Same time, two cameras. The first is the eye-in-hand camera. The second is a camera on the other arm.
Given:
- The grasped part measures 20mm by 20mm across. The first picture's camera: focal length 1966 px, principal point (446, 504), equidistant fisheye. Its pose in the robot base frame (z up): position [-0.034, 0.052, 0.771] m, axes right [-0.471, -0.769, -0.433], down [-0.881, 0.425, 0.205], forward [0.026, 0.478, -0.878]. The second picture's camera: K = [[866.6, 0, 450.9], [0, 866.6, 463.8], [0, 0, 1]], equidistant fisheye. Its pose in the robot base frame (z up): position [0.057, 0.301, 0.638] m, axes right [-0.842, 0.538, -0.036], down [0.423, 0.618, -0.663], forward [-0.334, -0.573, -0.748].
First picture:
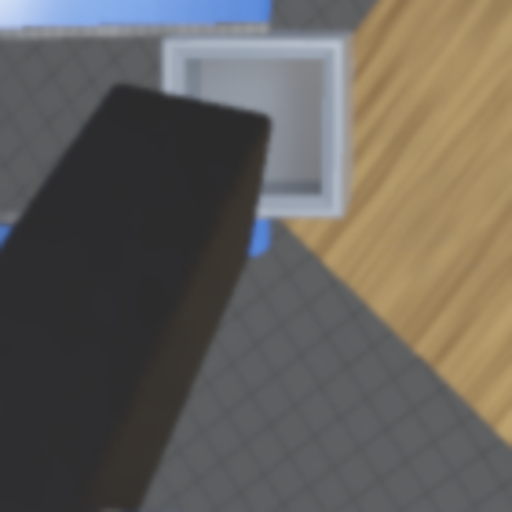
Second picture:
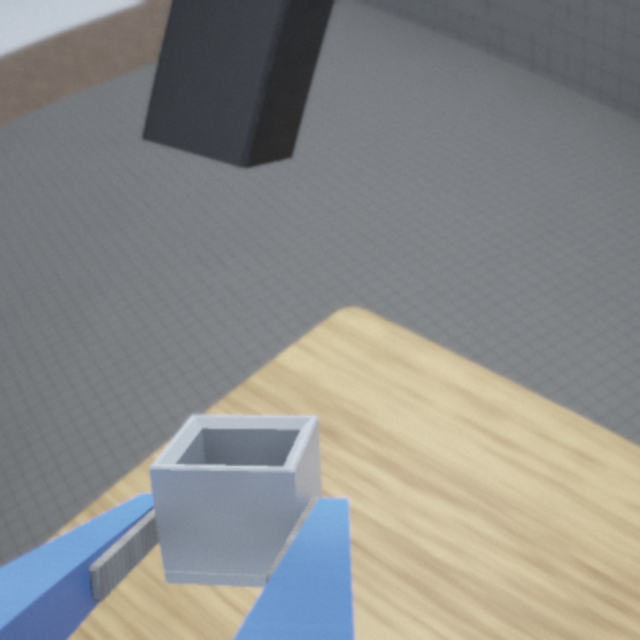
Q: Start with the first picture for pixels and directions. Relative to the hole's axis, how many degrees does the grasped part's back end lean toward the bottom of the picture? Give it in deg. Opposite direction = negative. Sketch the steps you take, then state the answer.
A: Tip at (180, 173)
50 mm back along its center line: (70, 371)
If it were straight, that would be at (104, 234)
The difference has a component of 140.3 px toward the bottom of the picture
At about 10.21 px/mm, that's 140.3 / 10.21 = 13.7 mm
Its back end leans asin(13.7 / 50) = 16° that way, so its tip points toward the top of the picture
Answer: 16

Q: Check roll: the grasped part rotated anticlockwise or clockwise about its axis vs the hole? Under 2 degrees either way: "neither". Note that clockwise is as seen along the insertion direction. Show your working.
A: Across its tip, its midline runs from (100, 156) to (261, 191)
Matched to the hole, that would run from (99, 172) to (262, 175)
So it's rolled about 12° clockwise
Answer: Clockwise

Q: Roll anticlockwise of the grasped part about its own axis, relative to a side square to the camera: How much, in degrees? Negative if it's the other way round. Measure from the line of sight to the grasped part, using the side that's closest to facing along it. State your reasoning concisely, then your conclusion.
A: Across its tip, its midline runs from (100, 156) to (261, 191)
Square to the camera, that would run from (107, 133) to (252, 214)
So it's rolled about 19° anticlockwise
Answer: 19

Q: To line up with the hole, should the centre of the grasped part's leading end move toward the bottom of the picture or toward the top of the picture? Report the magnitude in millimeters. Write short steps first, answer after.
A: Tip at (180, 173), hole at (252, 128)
Gap along the axis ≈ 53.7 mm
Pushed straight in, it lands at (233, 131)
Its miss has a component of 2.8 px toward the bottom of the picture
Scale that way ≈ 6.77 px/mm
Offset = 2.8 / 6.77 = 0.4 mm
Answer: Up, 0.4 mm

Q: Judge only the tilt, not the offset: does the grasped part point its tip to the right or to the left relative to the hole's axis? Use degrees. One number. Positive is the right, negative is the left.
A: 5

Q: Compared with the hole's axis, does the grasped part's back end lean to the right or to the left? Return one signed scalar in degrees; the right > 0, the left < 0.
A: -5
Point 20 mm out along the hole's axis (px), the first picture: (236, 142)
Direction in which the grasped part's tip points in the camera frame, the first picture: [0.10, -0.53, 0.84]
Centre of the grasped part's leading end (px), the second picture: (219, 147)
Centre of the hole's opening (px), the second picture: (237, 439)
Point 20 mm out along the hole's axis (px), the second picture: (230, 335)
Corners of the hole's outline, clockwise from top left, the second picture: (201, 419), (300, 420), (280, 462), (170, 460)
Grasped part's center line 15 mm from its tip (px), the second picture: (239, 61)
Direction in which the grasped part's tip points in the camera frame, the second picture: [-0.29, 0.84, 0.46]
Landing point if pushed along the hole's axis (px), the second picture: (236, 445)

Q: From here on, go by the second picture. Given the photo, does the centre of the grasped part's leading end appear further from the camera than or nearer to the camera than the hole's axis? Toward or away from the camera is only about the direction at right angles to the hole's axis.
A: Nearer

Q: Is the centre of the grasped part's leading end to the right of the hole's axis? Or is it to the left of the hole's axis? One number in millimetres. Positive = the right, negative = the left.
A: -0.3

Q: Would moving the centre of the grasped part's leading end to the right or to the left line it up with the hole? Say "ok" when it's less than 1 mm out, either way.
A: ok
